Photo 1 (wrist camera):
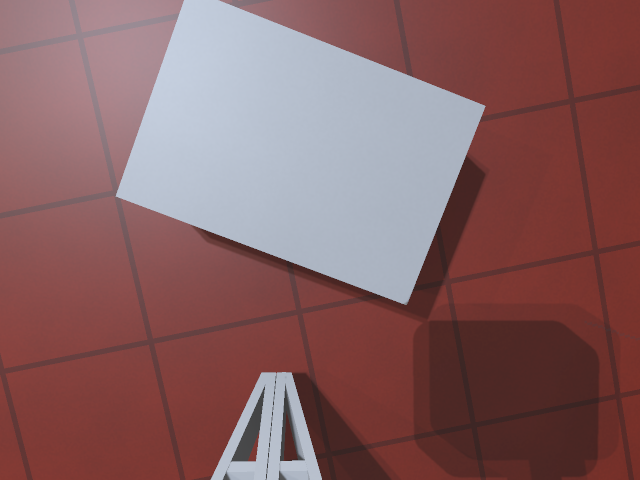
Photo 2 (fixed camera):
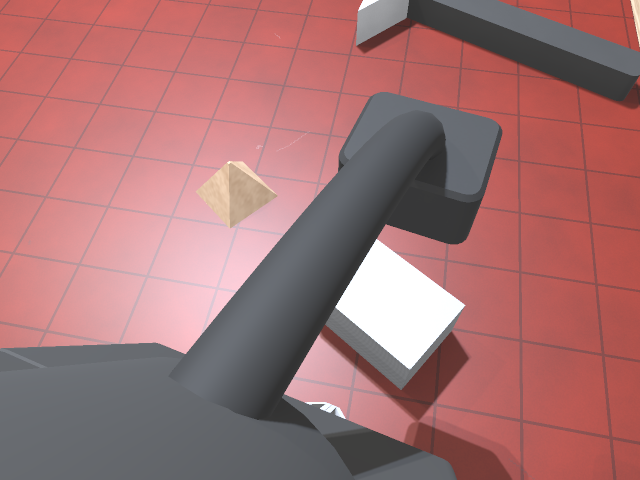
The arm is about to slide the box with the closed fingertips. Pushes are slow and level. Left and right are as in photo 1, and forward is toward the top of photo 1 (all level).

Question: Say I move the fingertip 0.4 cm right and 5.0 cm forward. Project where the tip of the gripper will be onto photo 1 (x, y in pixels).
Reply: (290, 203)

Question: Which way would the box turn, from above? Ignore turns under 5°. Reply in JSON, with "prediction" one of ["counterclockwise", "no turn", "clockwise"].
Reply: {"prediction": "no turn"}
